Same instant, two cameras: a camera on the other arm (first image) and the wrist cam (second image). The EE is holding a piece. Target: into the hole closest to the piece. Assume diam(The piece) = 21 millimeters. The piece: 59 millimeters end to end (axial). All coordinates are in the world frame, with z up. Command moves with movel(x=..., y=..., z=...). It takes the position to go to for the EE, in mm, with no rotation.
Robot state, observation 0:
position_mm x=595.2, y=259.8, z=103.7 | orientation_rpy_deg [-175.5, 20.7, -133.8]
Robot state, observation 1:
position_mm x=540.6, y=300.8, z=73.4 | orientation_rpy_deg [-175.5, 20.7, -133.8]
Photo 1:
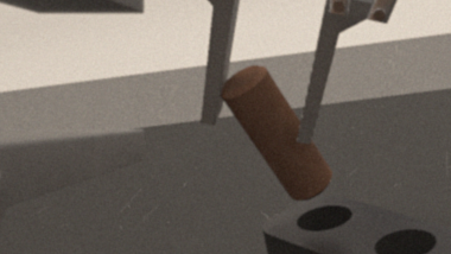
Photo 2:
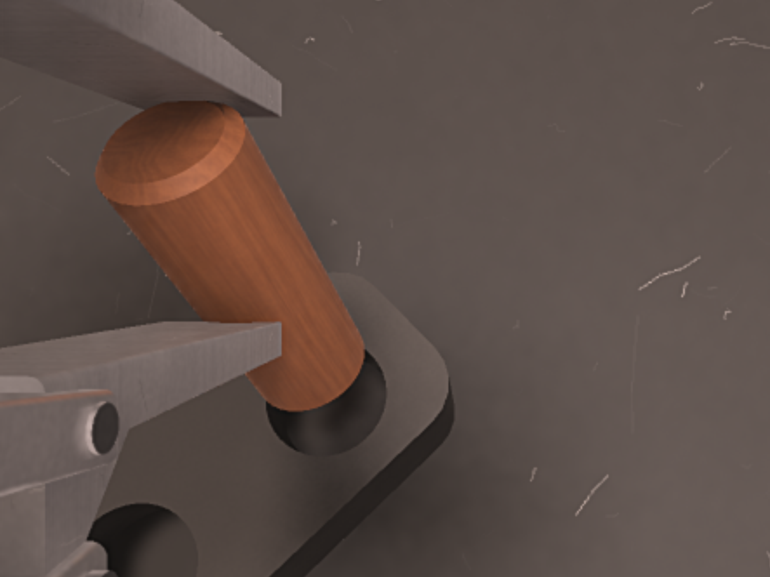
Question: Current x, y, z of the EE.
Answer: x=540.6, y=300.8, z=73.4

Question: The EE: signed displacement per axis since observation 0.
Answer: x=-54.6, y=41.0, z=-30.3

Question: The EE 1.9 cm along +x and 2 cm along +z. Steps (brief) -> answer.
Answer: Now at x=540.6, y=300.8, z=73.4
Move by x=19.0, y=0.0, z=20.0
x: 540.6 + 19.0 = 559.6
y: 300.8 + 0.0 = 300.8
z: 73.4 + 20.0 = 93.4
So: movel(x=559.6, y=300.8, z=93.4)
